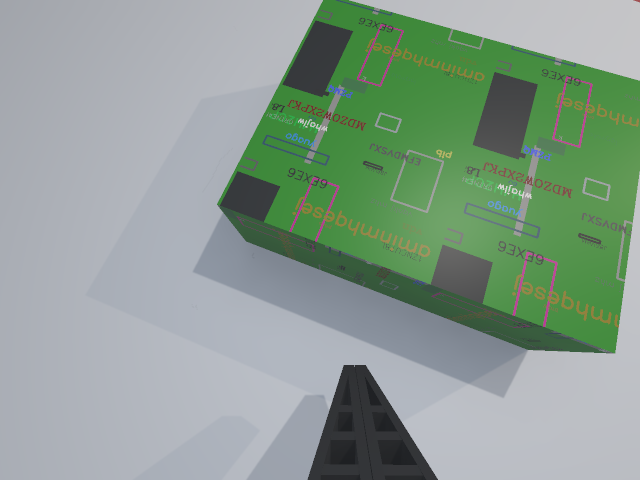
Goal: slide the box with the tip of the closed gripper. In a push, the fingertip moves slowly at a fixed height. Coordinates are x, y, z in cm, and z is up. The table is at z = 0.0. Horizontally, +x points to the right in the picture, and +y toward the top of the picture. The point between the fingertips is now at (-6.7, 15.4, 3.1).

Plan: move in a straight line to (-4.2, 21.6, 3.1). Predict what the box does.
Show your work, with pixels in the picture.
The push goes from (354, 377) to (412, 211).
In the picture, it goes mostly up.
The center of mass is at (426, 171). Projected to the push's height, it's at (432, 161).
The push's line passes through the center of mass.
Pushing up, through the center of mass, slides it with almost no turn.
Answer: It slides along with almost no turn.
